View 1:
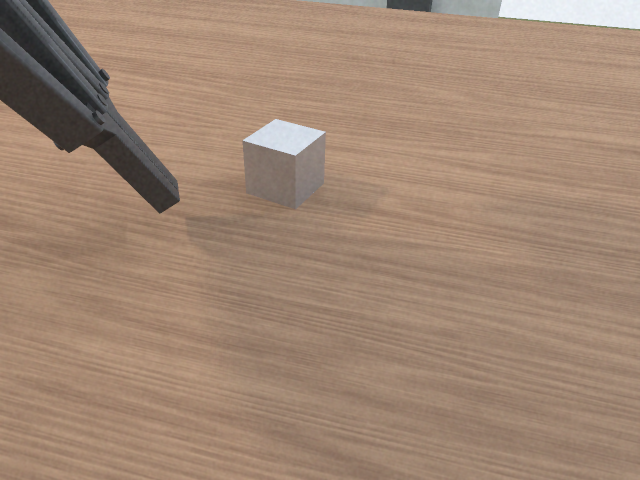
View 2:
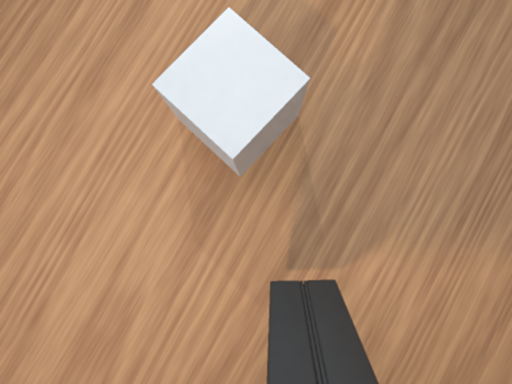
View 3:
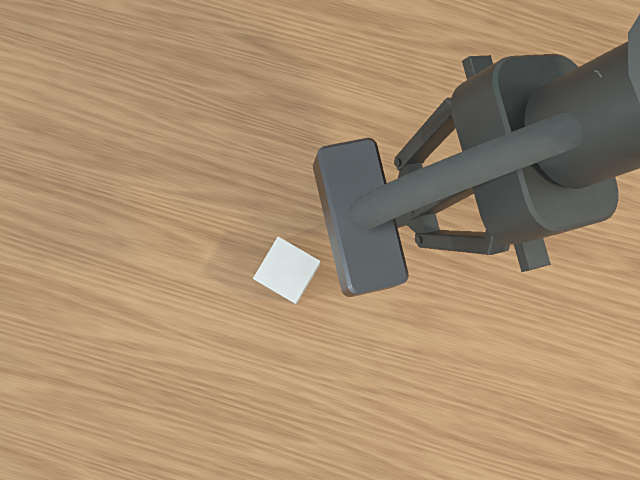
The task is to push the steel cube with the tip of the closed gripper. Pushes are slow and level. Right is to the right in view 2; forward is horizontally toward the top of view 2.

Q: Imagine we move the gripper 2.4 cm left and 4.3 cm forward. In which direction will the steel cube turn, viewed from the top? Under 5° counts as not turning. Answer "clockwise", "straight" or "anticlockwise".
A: clockwise
